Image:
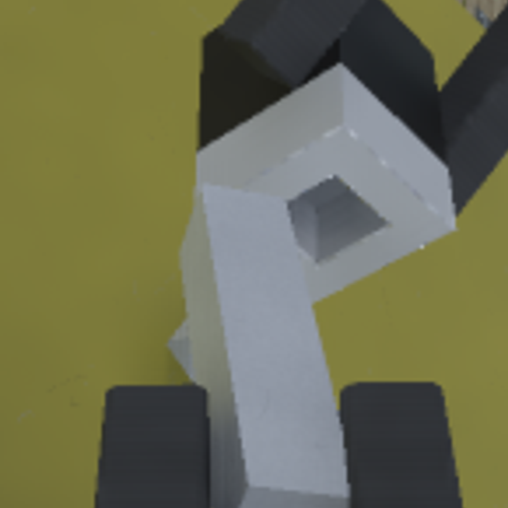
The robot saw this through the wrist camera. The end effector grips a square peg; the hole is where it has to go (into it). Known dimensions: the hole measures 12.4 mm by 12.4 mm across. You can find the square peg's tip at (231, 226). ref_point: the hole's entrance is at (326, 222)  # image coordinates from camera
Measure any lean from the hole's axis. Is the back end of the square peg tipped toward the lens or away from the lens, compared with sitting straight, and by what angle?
Toward the lens, 12°

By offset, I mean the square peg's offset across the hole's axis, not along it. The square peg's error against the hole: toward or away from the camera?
Toward

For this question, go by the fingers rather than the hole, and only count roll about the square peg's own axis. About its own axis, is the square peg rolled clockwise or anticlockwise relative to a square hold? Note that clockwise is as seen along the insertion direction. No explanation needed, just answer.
Clockwise

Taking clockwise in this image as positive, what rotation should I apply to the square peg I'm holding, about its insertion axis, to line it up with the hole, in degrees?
+33°

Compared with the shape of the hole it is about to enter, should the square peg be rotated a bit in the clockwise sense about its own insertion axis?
Yes

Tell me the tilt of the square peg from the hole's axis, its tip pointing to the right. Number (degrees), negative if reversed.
-7

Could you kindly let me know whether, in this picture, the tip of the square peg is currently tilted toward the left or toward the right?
The tip is tilted toward the left.
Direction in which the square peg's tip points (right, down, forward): [-0.11, -0.60, 0.80]
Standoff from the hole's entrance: 10.6 mm
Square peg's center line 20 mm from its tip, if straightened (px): (229, 351)
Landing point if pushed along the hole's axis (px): (232, 167)
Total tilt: 14 deg
